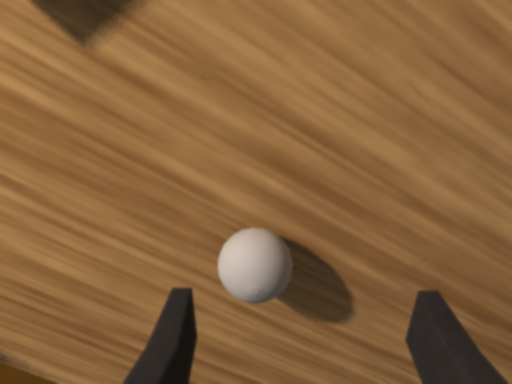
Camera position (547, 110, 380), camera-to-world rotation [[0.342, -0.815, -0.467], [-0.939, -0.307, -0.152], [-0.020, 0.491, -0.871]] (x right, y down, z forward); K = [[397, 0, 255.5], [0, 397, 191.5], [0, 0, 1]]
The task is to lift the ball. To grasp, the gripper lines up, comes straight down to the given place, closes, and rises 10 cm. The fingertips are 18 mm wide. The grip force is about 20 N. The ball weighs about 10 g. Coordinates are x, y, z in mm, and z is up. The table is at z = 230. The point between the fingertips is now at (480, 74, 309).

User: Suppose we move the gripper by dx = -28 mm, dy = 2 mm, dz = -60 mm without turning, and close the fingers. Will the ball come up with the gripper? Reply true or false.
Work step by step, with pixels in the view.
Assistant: Open fingertips: (194, 249) and (324, 250)
Their height above the table: 19 mm
Way in: clear.
The fingers overlap it by 13 mm from their tips.
Width at the pads: 30 mm
Once gripped, the pads press on it about 15° from head-on.
Weight: about 10 g
Center of mass: (255, 264), 8 mm horizontally from the middle of where it's gripped
The pads can hold that.
Answer: true
